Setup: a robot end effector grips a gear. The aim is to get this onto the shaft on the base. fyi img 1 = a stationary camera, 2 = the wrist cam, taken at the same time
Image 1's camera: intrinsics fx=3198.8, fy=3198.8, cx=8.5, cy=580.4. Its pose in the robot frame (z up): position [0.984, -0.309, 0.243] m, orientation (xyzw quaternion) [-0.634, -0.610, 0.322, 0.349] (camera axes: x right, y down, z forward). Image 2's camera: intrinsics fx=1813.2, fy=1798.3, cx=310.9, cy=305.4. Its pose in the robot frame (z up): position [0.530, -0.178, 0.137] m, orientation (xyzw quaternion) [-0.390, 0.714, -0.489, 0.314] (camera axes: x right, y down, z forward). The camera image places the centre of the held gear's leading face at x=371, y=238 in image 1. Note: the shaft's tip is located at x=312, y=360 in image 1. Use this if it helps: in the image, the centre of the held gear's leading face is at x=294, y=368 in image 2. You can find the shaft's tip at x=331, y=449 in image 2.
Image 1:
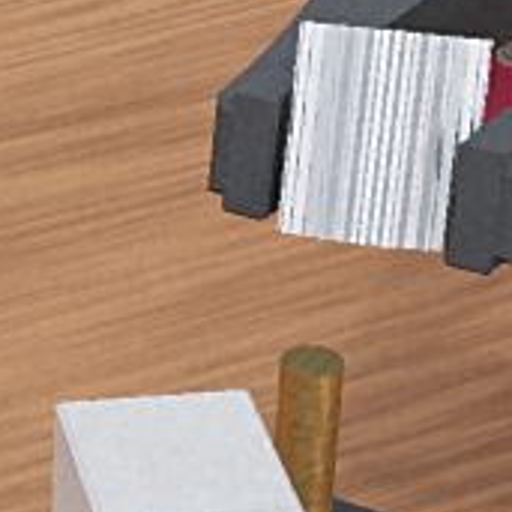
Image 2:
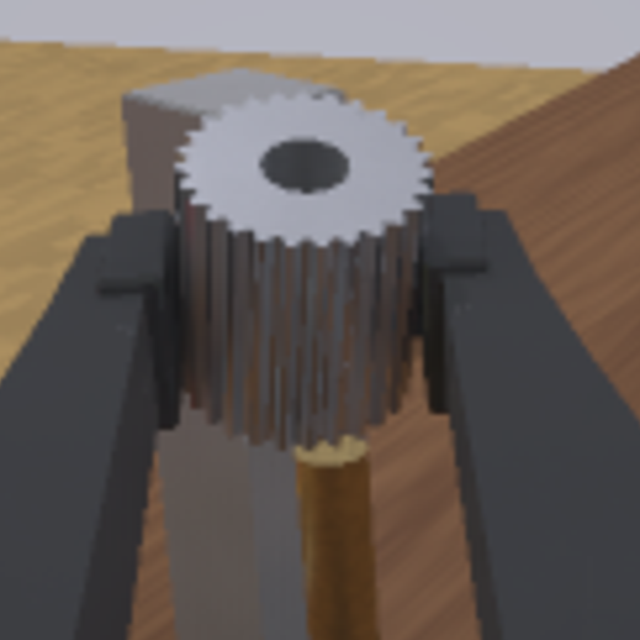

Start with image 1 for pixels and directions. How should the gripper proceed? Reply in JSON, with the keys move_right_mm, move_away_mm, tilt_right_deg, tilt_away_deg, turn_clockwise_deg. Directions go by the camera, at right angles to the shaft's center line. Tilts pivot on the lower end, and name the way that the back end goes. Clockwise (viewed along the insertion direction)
{"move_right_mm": -5.4, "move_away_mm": -7.4, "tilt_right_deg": -2, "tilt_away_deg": -23, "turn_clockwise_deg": 0}
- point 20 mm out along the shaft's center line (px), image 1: x=325, y=200
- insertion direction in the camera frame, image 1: [-0.02, 0.84, 0.55]
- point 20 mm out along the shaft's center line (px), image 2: x=317, y=254
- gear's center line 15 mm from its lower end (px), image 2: x=301, y=240
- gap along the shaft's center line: 12.0 mm
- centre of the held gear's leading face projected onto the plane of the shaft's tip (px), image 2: x=304, y=488
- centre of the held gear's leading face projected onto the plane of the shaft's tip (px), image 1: x=363, y=333
